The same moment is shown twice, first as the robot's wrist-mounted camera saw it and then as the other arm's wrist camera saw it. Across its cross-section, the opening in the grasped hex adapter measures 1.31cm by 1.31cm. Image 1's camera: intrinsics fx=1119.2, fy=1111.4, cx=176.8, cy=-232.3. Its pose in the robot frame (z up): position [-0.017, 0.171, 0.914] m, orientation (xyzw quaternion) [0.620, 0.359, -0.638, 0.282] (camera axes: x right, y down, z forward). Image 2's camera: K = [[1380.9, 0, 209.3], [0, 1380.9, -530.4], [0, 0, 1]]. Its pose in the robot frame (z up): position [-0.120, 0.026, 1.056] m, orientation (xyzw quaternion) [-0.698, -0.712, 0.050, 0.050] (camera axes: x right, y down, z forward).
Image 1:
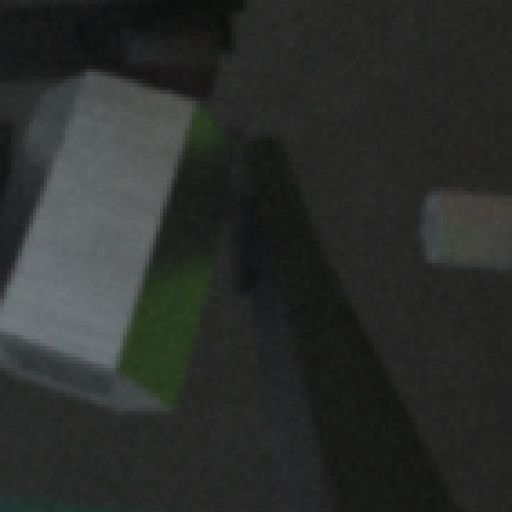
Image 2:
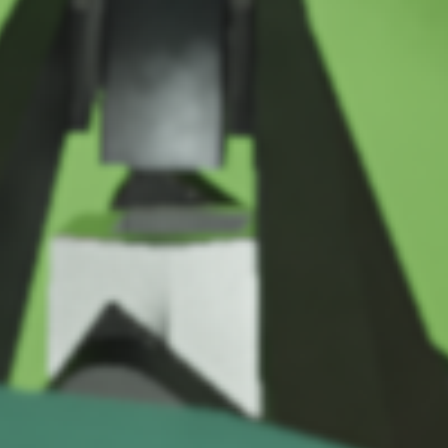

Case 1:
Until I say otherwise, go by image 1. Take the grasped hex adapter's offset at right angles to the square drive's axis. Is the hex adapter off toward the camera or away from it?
toward

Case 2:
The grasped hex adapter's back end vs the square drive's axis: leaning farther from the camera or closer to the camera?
closer

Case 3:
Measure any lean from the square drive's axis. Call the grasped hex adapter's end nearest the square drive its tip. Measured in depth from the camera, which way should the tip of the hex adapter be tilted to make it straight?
Toward the camera

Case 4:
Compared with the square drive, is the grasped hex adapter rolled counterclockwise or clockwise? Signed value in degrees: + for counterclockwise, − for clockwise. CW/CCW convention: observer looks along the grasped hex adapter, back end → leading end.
2.8

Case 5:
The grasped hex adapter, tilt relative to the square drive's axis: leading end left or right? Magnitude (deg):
15.2 degrees right

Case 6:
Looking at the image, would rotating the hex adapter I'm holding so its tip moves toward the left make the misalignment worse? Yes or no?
No

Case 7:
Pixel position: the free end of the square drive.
(168, 81)

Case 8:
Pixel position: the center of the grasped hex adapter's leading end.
(142, 121)

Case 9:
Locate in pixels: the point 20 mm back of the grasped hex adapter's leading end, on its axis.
(91, 274)

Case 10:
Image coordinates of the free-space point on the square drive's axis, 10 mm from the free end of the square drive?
(165, 155)

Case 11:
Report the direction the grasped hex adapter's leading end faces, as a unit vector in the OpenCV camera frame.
[0.29, -0.74, 0.61]

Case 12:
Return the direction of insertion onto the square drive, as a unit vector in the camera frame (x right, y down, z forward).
[0.03, -0.81, 0.59]

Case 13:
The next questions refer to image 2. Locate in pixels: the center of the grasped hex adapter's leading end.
(182, 222)

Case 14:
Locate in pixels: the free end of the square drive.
(165, 142)

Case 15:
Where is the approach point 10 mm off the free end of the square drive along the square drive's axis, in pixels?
(162, 245)

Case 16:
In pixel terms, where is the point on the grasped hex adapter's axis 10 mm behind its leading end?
(184, 339)

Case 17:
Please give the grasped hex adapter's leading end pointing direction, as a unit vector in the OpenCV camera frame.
[-0.02, -0.93, 0.36]

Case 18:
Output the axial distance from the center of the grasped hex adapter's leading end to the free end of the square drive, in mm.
6

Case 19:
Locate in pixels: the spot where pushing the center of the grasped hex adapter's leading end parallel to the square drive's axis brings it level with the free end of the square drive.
(184, 156)

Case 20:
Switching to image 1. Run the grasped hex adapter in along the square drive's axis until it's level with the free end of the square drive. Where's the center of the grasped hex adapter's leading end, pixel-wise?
(144, 75)

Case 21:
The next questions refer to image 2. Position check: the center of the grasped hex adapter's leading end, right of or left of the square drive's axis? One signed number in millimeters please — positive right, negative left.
2

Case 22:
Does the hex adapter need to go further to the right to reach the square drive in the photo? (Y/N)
N

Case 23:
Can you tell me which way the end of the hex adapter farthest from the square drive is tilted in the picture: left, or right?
Right

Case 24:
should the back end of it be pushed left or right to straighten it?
left
